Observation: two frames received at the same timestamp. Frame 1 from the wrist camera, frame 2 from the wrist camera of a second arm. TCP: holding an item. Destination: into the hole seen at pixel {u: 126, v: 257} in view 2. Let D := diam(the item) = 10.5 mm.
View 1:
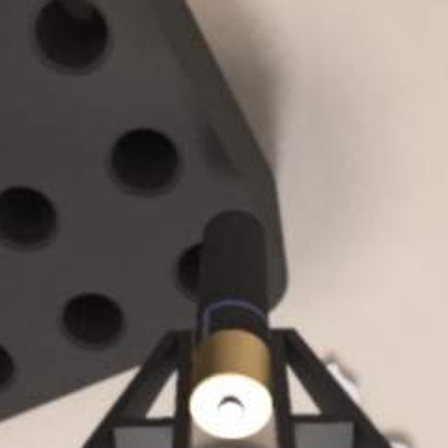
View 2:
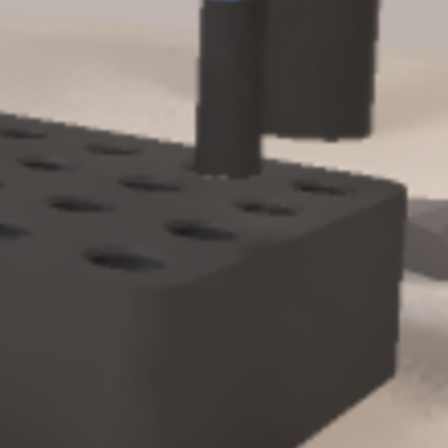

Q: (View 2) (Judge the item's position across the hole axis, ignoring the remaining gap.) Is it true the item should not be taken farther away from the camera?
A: Yes
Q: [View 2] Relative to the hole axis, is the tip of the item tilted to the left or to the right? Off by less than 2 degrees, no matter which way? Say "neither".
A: neither
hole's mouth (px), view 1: (208, 272)
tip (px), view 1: (234, 236)
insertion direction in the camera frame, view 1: [0.01, -0.53, 0.85]
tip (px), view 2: (227, 173)
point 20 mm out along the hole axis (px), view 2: (134, 128)
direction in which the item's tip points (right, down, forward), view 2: [-0.04, 1.00, 0.02]
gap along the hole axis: 13 mm
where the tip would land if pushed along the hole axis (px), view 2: (222, 256)
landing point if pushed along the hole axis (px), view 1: (232, 200)
